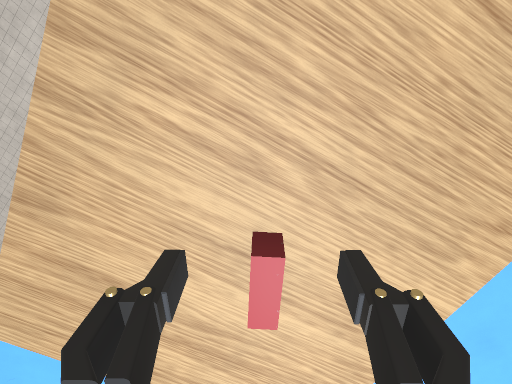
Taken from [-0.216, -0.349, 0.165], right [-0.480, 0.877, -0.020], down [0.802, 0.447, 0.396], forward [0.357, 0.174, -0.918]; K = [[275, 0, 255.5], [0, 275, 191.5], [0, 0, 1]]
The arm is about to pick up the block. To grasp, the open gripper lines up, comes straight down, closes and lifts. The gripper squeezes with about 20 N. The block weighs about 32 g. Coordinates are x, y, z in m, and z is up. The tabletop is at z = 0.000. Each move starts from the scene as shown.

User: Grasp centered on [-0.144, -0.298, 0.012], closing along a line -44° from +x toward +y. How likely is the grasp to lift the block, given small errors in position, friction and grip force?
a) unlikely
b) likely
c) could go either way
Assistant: a

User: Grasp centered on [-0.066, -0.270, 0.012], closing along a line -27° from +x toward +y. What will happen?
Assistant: It slips out as the fingers close.

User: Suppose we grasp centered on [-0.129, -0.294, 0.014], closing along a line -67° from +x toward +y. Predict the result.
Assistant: It's held firmly, and lifts cleanly.

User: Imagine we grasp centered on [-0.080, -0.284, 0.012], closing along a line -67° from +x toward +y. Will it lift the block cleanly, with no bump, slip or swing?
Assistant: Yes

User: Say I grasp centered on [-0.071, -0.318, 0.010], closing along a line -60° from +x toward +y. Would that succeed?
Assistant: No

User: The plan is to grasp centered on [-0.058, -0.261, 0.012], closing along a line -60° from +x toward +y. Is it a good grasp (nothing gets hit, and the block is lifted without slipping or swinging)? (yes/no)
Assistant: no

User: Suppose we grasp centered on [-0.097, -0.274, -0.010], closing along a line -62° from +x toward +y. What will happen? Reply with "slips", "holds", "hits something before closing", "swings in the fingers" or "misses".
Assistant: hits something before closing

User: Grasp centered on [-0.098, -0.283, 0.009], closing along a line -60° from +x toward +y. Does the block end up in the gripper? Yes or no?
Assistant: Yes

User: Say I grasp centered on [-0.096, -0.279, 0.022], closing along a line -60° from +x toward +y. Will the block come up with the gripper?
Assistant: Yes

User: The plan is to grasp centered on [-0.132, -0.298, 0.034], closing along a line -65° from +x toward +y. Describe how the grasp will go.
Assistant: The fingers miss it, and close on air.

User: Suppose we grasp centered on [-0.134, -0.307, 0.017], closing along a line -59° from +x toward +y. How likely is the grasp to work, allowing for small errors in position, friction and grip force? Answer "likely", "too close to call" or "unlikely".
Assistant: too close to call
